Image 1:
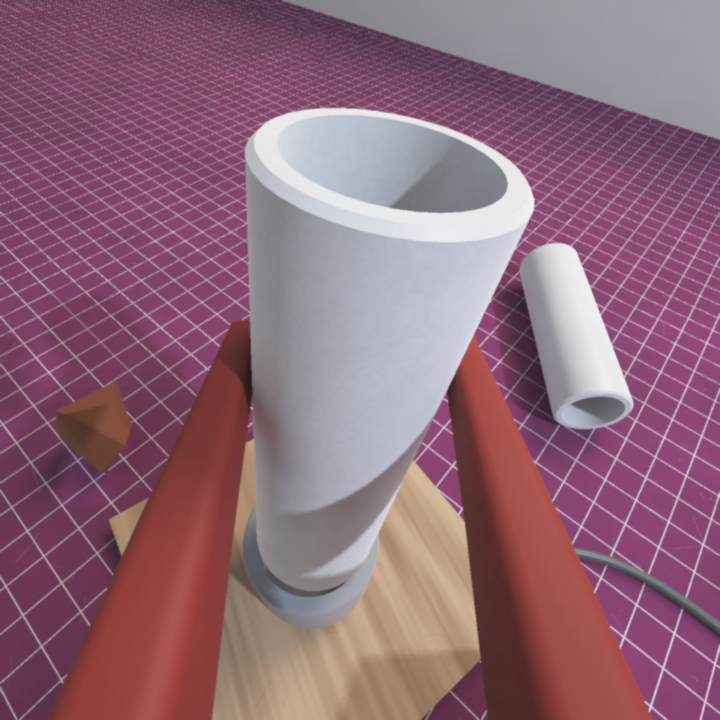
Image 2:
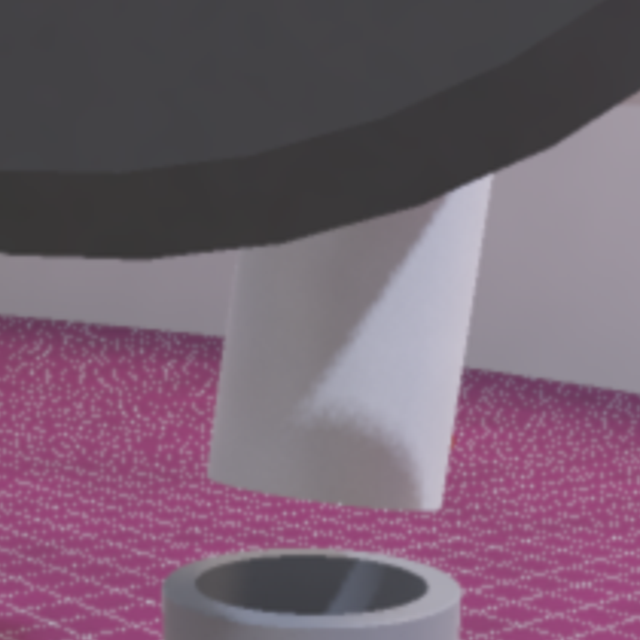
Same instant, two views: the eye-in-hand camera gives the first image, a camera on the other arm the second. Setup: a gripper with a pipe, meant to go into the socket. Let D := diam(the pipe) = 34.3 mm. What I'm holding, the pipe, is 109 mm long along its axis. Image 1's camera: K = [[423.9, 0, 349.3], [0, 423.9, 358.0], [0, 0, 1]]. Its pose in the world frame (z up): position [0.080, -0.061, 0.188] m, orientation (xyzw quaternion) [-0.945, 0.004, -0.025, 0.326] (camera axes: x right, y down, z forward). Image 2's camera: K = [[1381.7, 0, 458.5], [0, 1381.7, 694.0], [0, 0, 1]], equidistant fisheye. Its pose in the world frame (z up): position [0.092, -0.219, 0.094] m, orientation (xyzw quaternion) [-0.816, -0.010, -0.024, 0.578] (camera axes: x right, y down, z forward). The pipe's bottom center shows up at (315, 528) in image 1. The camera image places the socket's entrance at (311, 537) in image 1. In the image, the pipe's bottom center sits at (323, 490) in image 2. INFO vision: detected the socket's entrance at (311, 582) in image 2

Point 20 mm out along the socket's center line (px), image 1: (309, 517)
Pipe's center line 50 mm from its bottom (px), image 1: (334, 434)
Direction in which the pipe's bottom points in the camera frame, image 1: [-0.14, 0.69, 0.71]
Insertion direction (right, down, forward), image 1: [-0.04, 0.62, 0.79]
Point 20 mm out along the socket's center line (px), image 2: (315, 449)
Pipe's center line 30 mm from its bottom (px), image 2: (353, 285)
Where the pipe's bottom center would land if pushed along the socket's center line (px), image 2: (321, 585)
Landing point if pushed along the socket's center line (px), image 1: (316, 541)
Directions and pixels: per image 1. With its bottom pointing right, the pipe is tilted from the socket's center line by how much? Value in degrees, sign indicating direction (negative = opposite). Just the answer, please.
-6.5
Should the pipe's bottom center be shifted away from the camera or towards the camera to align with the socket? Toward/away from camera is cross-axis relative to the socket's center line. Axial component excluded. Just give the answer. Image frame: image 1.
Away
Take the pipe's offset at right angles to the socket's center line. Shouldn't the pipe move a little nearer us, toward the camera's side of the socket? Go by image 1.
No
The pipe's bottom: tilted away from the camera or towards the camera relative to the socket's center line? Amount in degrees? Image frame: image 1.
Towards, 5.2°
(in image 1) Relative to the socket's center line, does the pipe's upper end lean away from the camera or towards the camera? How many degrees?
Away, 5.2°
